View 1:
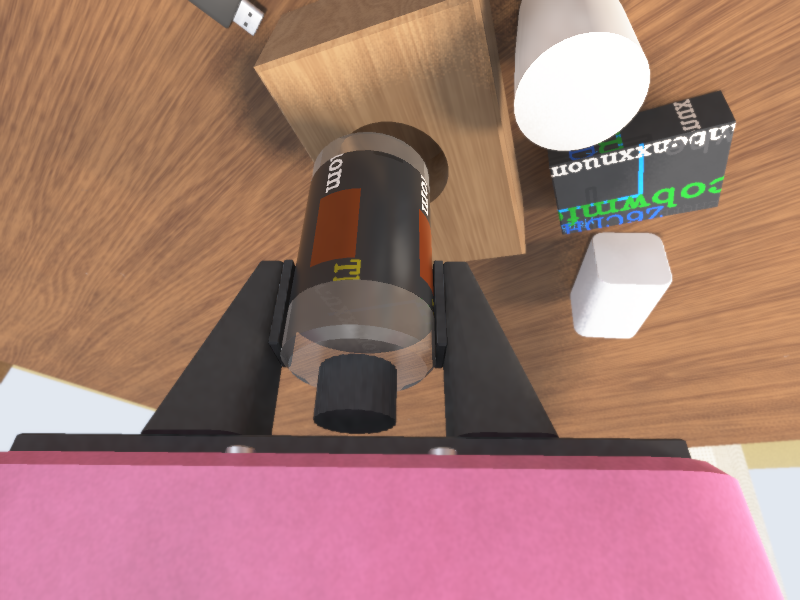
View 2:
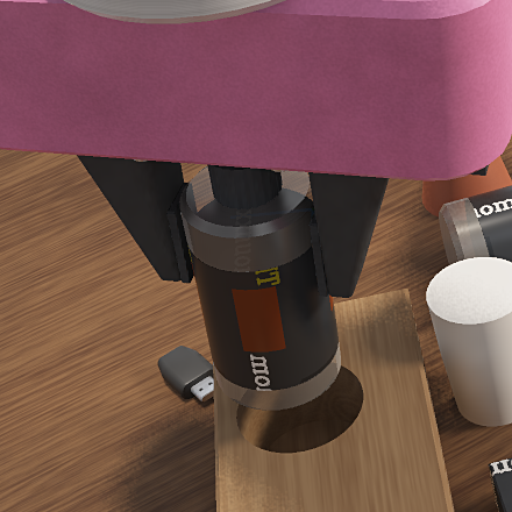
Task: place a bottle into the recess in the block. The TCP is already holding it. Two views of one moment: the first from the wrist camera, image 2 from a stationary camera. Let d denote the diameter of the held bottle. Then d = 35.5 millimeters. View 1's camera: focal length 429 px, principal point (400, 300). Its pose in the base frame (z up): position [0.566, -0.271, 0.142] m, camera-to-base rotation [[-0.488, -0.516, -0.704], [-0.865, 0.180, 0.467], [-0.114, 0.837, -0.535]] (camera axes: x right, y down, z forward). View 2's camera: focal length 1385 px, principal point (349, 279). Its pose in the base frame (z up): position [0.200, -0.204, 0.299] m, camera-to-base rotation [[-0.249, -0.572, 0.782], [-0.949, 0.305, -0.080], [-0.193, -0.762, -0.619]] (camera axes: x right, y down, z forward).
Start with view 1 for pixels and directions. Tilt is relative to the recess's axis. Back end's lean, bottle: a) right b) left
a

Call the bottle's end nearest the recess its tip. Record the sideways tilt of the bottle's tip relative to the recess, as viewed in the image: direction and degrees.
Left, 6°

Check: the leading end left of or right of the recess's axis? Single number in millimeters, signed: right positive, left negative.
-6

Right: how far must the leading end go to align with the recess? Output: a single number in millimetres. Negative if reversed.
6

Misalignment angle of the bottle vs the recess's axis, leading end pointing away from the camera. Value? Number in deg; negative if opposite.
1

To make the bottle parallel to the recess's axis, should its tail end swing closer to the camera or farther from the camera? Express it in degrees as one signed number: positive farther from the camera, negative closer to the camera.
1

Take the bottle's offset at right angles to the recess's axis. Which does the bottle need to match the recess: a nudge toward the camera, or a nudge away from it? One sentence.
It needs a nudge away from the camera.

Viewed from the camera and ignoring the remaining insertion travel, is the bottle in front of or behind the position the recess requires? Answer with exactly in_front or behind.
in_front
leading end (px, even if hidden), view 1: (371, 177)
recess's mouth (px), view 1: (392, 171)
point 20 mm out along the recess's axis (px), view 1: (384, 215)
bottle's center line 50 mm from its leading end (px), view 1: (362, 316)
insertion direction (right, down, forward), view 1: [0.11, -0.84, 0.53]
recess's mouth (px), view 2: (299, 405)
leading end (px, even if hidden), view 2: (279, 370)
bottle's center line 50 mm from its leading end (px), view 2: (255, 232)
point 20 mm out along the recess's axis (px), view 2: (284, 353)
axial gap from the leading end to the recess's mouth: 9 mm
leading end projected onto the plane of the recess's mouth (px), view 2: (286, 392)
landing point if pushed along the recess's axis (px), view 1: (375, 158)
